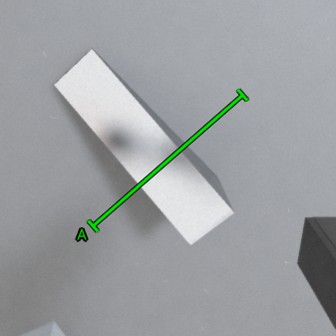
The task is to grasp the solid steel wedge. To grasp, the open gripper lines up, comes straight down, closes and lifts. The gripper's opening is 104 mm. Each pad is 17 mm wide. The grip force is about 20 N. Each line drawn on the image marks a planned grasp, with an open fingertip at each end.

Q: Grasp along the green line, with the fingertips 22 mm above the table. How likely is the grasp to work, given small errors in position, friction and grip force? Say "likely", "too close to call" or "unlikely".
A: likely
